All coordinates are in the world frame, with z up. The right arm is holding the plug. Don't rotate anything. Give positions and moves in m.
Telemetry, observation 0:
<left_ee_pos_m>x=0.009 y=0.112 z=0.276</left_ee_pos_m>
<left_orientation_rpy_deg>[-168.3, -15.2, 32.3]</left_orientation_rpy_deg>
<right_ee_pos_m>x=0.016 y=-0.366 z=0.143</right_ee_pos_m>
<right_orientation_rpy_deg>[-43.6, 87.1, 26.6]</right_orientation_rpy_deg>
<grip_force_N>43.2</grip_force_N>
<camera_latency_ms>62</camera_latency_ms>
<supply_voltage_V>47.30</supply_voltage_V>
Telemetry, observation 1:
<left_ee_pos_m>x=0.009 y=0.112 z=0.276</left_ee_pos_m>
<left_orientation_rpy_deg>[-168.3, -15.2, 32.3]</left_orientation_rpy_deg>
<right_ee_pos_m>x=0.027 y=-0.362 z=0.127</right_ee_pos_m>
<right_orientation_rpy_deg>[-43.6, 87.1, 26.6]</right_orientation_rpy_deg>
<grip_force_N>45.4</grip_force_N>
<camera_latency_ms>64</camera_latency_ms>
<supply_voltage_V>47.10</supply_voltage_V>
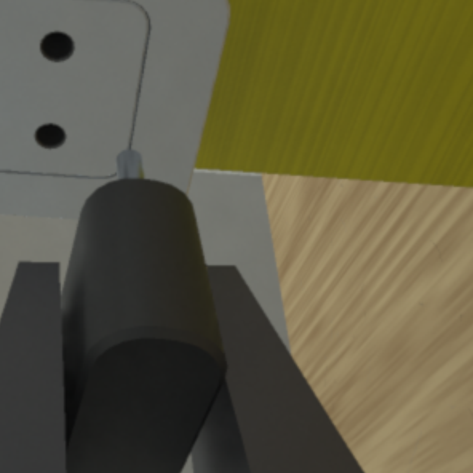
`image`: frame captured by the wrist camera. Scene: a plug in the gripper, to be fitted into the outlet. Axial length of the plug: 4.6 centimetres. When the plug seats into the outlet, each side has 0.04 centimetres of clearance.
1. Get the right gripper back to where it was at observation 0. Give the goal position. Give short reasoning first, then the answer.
Now at x=0.027 y=-0.362 z=0.127
Move by x=-0.011 y=-0.004 z=0.016
x: 0.027 - 0.011 = 0.016
y: -0.362 - 0.004 = -0.366
z: 0.127 + 0.016 = 0.143
Answer: x=0.016 y=-0.366 z=0.143
